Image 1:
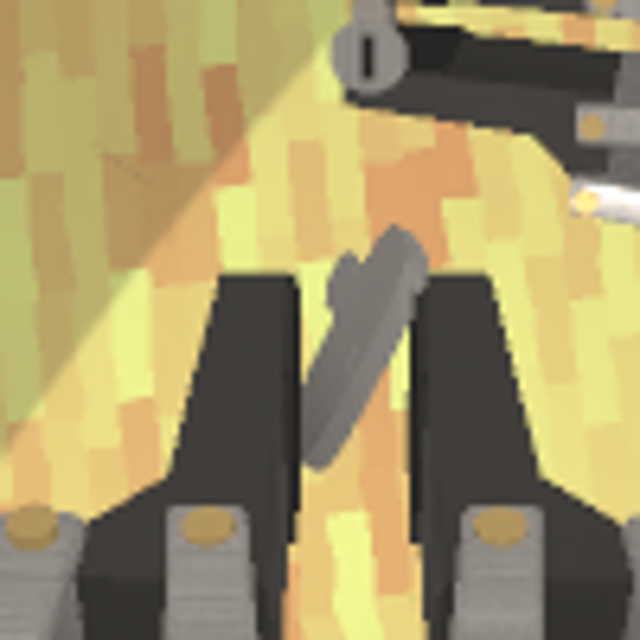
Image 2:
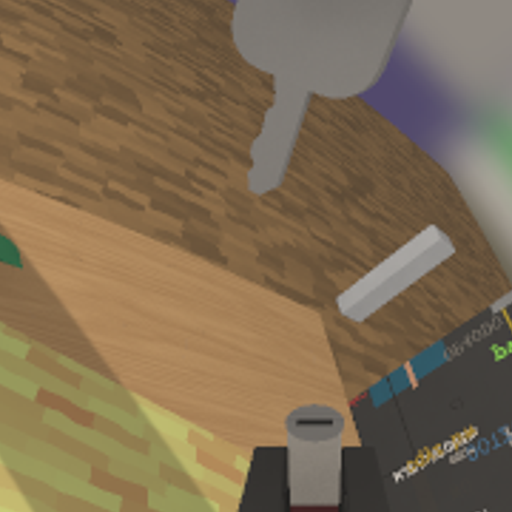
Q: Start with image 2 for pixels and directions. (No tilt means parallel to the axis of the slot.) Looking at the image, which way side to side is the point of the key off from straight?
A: Left

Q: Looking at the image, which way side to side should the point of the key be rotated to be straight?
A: Right

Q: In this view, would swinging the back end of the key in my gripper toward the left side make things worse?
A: No

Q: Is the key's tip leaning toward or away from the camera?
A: It's leaning away from the camera.

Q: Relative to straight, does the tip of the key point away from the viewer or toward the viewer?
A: away

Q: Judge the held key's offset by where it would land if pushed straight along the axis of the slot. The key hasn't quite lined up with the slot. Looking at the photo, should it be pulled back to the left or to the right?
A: It should be pulled back to the right.

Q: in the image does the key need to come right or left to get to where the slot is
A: right

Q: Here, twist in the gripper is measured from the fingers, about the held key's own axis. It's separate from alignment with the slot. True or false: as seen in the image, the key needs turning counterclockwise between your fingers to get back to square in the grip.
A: True

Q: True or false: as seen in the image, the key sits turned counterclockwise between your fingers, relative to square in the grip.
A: False

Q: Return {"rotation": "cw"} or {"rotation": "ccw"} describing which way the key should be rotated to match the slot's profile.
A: {"rotation": "ccw"}

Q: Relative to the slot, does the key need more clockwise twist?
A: No.

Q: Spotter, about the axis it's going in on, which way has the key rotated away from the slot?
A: Clockwise
